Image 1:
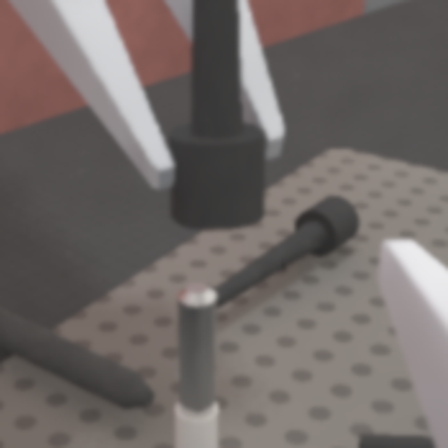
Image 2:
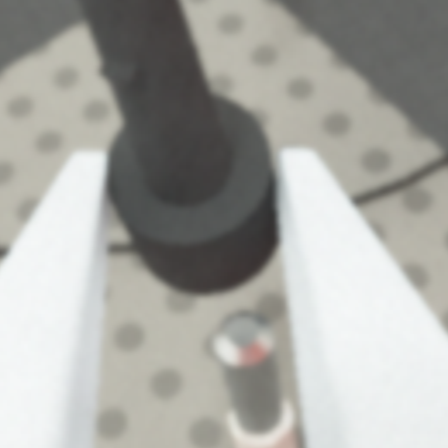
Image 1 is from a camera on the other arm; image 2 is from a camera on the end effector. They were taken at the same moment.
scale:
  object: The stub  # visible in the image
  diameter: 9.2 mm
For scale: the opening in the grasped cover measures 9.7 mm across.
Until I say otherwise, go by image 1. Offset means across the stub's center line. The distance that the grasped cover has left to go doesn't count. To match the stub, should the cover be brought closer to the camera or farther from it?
Farther
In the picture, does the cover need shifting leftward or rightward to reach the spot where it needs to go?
It needs shifting leftward.
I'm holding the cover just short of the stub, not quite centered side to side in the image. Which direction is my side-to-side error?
Rightward.
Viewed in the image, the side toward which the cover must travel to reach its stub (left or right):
Left
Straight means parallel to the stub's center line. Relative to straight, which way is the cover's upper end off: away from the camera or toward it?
Its upper end is off away from the camera.
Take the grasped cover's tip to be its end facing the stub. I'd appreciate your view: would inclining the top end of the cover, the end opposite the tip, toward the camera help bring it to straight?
Yes
